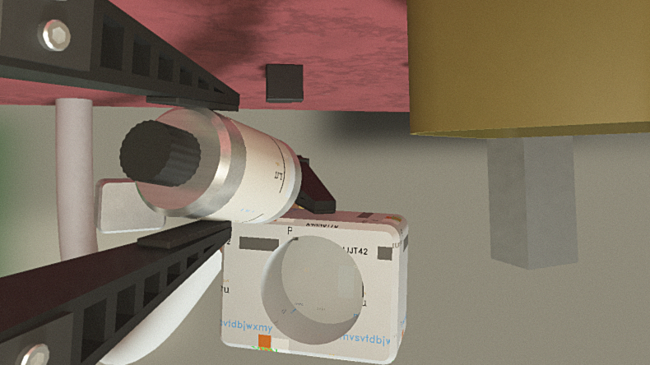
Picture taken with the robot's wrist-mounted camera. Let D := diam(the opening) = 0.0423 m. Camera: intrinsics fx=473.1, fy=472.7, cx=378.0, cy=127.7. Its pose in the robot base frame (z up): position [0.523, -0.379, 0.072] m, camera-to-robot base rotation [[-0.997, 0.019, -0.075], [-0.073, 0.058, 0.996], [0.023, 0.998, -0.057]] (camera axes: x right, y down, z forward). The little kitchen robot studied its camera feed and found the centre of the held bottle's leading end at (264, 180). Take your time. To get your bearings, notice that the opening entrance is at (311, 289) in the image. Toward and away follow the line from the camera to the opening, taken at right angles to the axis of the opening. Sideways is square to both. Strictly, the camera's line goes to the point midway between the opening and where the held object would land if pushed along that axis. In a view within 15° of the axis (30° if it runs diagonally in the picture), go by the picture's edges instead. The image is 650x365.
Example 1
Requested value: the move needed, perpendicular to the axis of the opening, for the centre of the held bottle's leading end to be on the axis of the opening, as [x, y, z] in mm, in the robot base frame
[-14.5, -2.7, 43.5]

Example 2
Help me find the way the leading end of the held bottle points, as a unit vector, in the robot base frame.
[-0.34, 0.92, 0.18]

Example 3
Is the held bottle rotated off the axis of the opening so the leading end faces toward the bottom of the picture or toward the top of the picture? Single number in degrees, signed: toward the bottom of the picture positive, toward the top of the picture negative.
13

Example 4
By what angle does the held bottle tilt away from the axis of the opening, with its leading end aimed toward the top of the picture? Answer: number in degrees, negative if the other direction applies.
-13

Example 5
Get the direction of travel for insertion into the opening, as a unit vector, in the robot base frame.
[-0.26, 0.96, -0.03]

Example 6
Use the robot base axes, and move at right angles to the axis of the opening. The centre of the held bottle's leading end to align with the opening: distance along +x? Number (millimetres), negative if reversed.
-14.5
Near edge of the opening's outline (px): (357, 266)
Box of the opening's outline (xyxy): [260, 235, 363, 344]
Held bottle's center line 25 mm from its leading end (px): (226, 170)
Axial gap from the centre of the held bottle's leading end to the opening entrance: 8.2 mm
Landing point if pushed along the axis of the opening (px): (273, 178)
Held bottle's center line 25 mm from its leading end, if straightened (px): (232, 186)
